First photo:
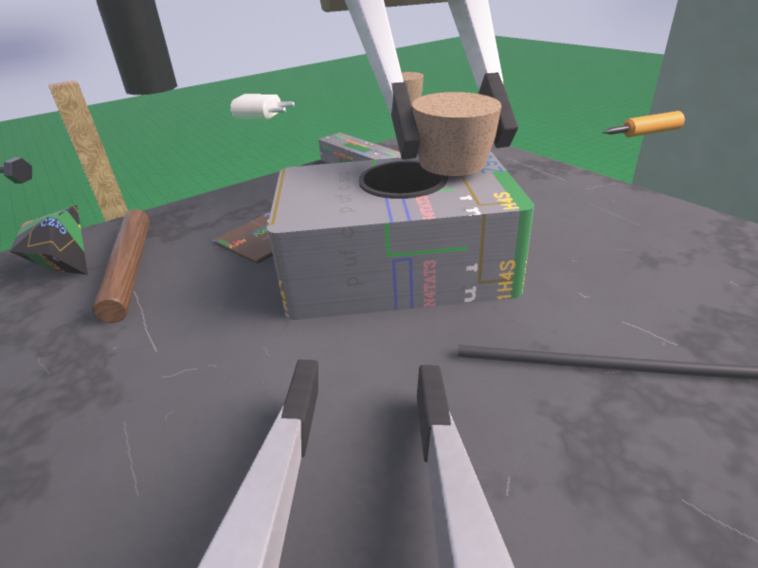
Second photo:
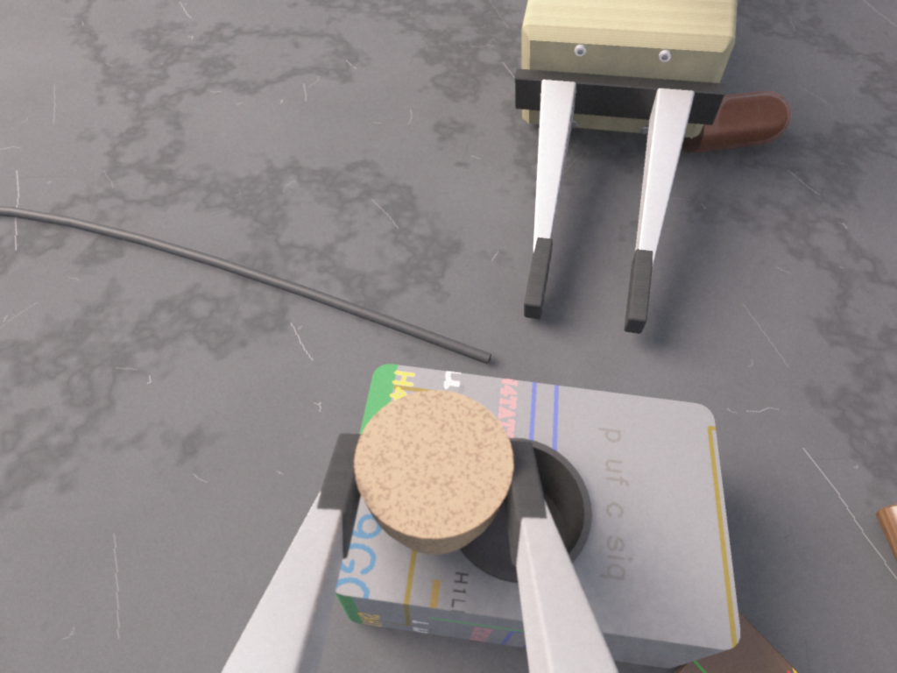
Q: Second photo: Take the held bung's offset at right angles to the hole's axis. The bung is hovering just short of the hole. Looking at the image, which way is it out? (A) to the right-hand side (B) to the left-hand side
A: B
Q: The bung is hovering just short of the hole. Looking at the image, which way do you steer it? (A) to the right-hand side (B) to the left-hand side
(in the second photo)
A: A
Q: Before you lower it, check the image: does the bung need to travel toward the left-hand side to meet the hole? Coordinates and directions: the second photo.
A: No
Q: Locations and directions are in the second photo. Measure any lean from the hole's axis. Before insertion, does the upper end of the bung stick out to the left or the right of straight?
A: left
